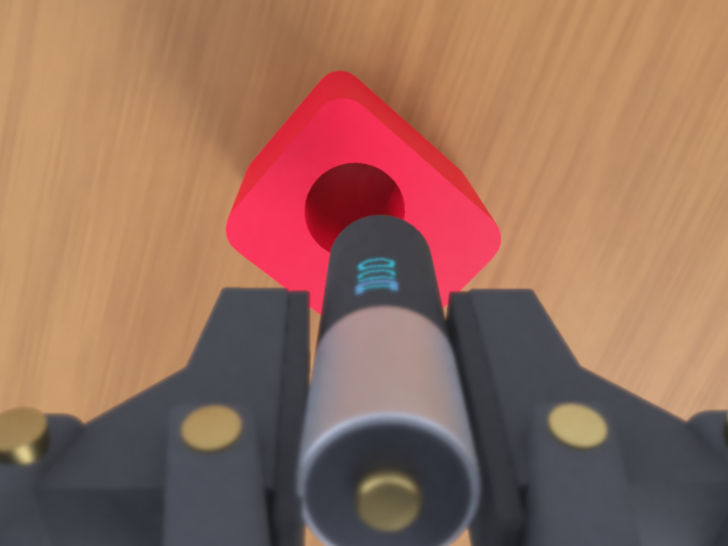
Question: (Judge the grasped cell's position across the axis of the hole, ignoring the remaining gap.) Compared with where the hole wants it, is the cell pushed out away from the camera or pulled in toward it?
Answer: Pushed out

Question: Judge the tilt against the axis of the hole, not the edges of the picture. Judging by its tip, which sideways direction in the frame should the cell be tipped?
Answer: Left

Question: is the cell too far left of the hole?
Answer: no

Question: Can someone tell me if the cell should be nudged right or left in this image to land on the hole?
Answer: It should be nudged left.

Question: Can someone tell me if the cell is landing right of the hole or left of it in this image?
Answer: It's landing right of it.
